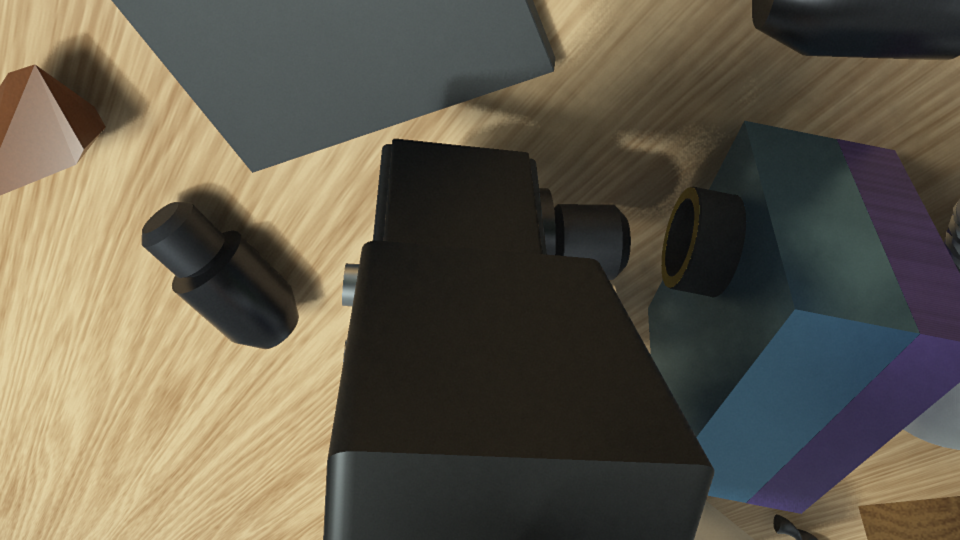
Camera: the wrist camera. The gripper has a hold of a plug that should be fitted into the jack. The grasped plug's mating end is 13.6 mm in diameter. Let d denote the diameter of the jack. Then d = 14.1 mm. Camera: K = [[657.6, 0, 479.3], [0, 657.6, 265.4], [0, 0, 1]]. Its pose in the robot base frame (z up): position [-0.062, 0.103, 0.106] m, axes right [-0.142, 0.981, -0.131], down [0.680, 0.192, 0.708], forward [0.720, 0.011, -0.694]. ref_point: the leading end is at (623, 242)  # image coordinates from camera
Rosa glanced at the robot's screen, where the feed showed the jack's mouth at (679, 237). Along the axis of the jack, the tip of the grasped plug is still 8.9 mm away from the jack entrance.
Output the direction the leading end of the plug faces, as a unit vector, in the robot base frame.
[-0.10, 0.98, -0.17]

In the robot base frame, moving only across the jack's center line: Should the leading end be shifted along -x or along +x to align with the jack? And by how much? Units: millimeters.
-x, 4 mm

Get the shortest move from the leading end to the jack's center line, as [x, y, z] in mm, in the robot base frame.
[-3.8, 0.0, 0.2]

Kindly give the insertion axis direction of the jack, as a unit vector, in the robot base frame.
[0.00, 1.00, 0.00]

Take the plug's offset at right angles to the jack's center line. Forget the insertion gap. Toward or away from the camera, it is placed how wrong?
Too far away from the camera

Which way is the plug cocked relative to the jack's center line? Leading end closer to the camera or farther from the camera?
Farther

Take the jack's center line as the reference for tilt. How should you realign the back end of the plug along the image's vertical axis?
Tilt it up

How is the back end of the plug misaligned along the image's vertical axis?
Tilted down
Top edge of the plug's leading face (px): (624, 216)
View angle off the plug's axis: 74.3 degrees
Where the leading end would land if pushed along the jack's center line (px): (671, 251)
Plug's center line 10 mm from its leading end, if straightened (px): (568, 231)
